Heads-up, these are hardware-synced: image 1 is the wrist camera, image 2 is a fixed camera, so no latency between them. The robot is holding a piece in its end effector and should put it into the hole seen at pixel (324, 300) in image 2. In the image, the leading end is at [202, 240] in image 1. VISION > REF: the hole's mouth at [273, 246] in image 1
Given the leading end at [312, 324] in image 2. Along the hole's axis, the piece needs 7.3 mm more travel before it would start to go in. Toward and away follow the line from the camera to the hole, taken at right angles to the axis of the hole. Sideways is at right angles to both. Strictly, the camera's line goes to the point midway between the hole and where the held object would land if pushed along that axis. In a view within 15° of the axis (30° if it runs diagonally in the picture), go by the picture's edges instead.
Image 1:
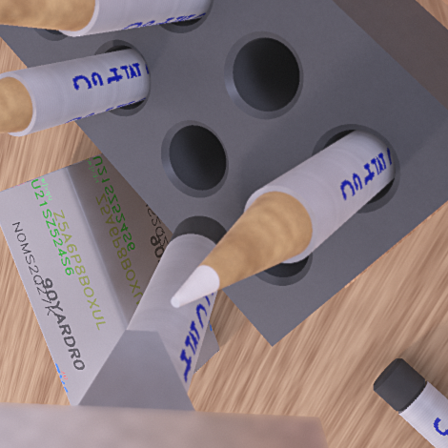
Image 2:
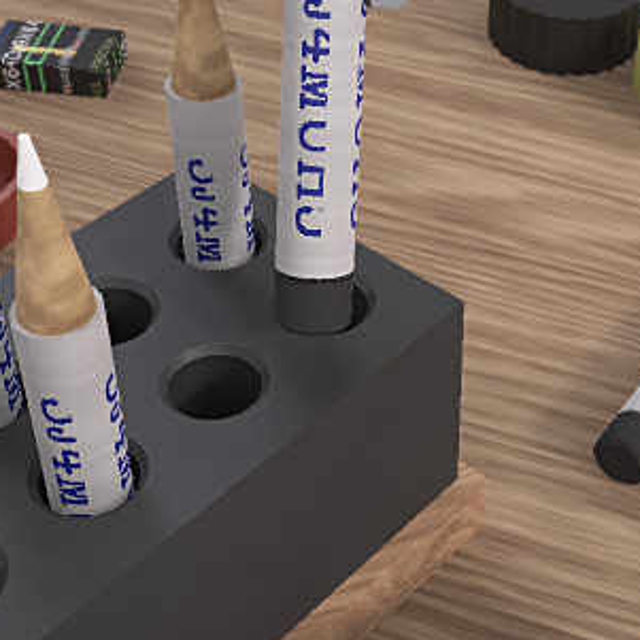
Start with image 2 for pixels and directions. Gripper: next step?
Tilt the piece's tail end 5 deg left and 21 deg to the near side, pivoting on its leading end. Move the piece 2.4 mm right and 14.2 mm to the far side. Then push it straight in.
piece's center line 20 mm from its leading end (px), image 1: [185, 284]
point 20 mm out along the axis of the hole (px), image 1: [230, 281]
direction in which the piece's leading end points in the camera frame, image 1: [0.20, -0.33, 0.92]
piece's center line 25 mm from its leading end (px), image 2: [318, 183]
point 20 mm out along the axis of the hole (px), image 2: [321, 213]
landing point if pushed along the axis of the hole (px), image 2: [313, 354]
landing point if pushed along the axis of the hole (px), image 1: [218, 230]
